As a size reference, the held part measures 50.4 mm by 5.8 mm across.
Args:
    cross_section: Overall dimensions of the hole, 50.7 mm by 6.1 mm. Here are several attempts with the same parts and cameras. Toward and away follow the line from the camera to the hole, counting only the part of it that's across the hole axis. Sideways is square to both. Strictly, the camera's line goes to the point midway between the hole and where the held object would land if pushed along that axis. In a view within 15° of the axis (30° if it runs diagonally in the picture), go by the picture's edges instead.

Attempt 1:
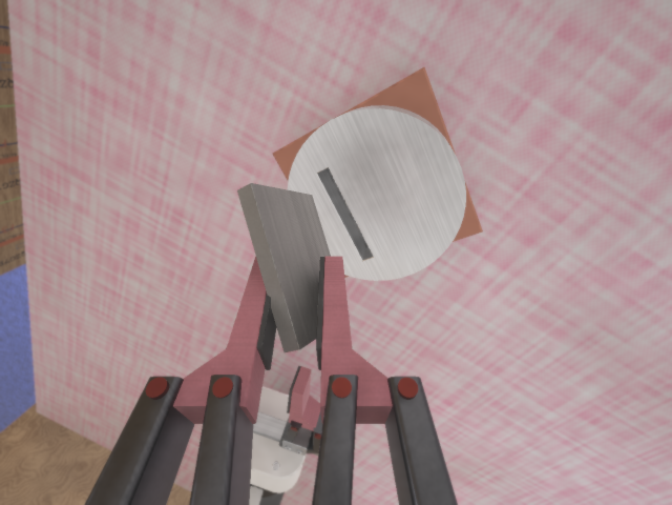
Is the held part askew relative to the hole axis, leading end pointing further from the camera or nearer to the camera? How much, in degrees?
Further, 15 degrees

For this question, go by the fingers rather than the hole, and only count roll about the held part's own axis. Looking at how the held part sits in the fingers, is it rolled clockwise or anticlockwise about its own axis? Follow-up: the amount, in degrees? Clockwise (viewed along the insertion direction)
Anticlockwise, 19 degrees

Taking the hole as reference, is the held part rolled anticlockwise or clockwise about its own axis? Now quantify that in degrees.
Clockwise, 1 degree

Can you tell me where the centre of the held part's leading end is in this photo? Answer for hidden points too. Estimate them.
x=324, y=257

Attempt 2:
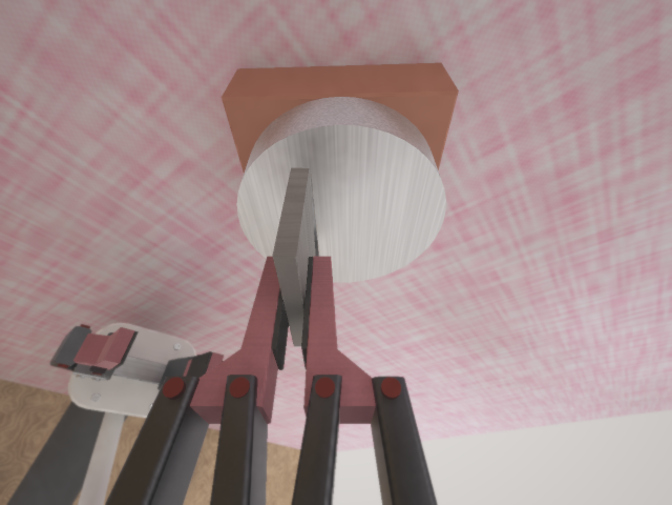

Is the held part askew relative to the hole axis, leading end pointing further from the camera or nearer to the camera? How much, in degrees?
0 degrees

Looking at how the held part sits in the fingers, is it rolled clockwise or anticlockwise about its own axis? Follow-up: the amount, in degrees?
0 degrees

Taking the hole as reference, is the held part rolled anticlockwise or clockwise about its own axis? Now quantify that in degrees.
Clockwise, 2 degrees

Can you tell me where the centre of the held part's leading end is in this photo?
x=305, y=225

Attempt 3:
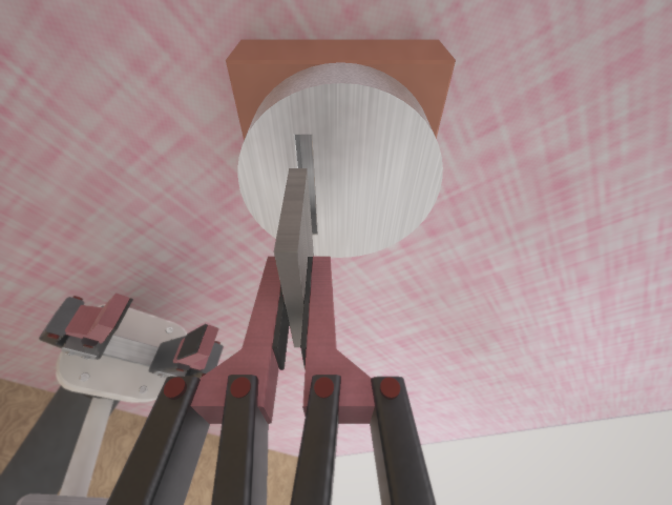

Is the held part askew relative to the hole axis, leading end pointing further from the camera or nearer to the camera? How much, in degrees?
0 degrees

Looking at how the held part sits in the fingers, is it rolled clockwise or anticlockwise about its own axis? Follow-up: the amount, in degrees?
0 degrees

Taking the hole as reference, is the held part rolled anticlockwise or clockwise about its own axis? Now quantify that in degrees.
0 degrees

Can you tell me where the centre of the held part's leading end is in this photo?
x=304, y=226

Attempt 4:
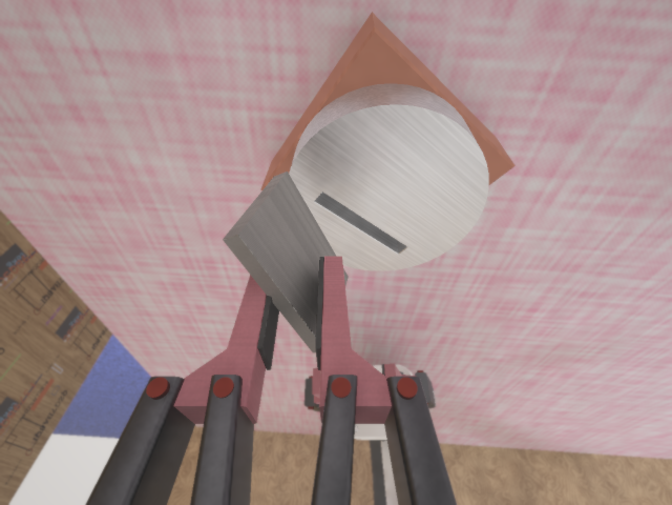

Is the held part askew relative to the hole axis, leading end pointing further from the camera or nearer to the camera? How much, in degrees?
Further, 5 degrees

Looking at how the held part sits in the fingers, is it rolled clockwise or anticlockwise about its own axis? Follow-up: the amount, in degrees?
Anticlockwise, 26 degrees

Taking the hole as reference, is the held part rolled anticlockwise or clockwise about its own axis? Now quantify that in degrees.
Clockwise, 26 degrees

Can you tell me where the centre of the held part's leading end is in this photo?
x=314, y=230

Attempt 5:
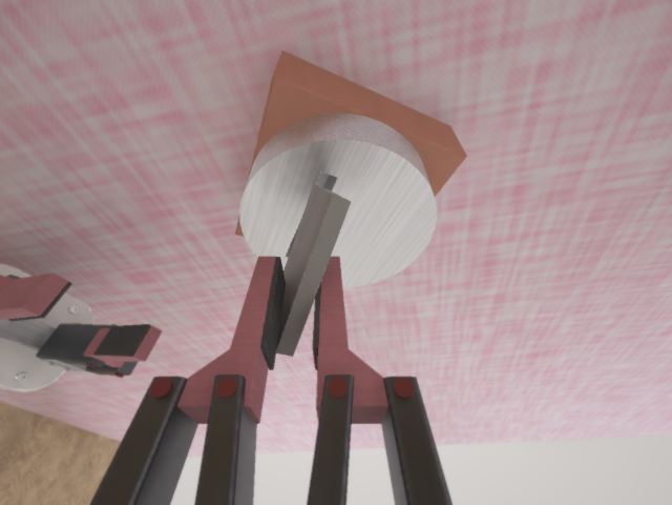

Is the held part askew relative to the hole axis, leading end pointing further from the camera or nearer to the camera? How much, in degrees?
Further, 32 degrees

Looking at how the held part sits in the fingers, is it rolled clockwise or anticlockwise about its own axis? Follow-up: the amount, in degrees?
Clockwise, 21 degrees

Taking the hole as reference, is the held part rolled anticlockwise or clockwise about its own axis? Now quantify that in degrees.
Clockwise, 2 degrees

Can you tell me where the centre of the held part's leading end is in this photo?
x=299, y=247

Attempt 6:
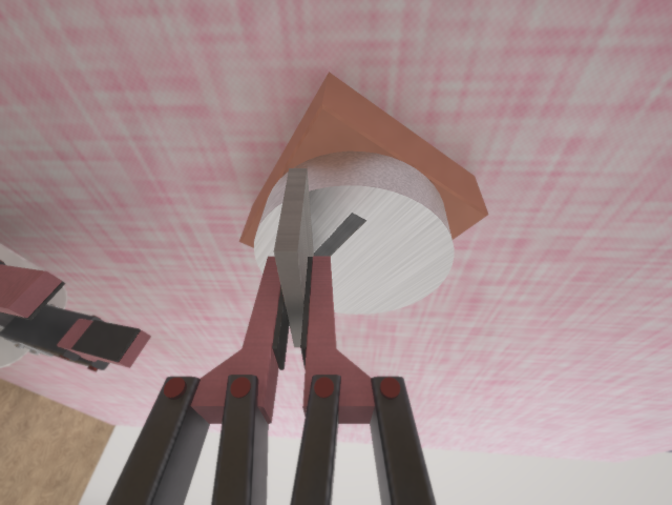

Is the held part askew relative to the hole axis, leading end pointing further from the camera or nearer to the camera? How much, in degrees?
Further, 3 degrees

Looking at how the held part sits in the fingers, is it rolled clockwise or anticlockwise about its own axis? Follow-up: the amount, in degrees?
0 degrees

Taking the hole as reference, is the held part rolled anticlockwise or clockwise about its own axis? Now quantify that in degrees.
Anticlockwise, 32 degrees

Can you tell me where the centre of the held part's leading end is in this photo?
x=304, y=226

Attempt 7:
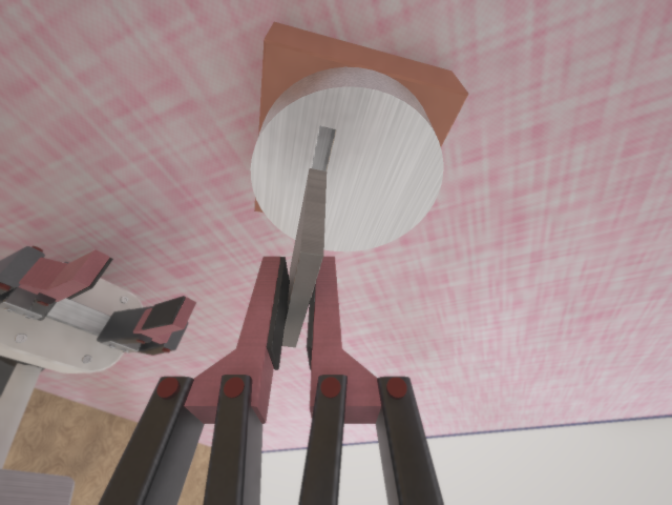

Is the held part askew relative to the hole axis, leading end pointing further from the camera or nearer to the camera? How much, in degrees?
0 degrees

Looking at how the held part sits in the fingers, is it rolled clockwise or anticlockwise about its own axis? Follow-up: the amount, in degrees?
Clockwise, 13 degrees

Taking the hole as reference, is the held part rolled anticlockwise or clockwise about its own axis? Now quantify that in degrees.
0 degrees

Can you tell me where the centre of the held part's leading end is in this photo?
x=305, y=226

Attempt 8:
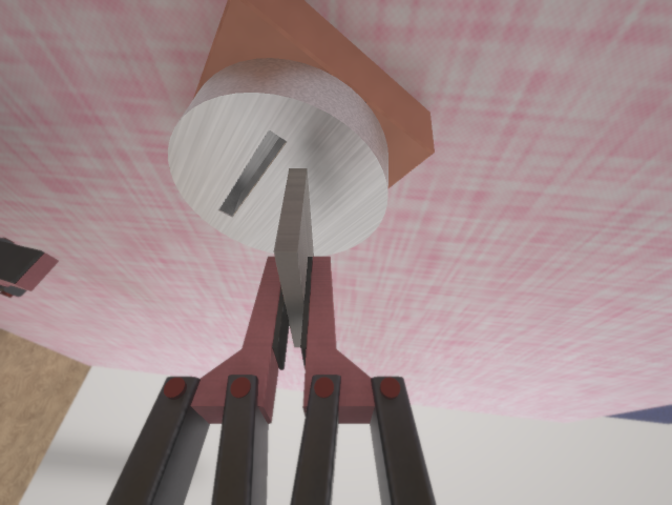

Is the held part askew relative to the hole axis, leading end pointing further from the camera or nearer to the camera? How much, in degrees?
Further, 10 degrees

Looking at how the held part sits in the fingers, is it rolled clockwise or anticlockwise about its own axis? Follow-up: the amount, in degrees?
0 degrees

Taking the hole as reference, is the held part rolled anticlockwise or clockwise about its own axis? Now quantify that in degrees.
Anticlockwise, 36 degrees

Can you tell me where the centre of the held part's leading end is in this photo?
x=304, y=226
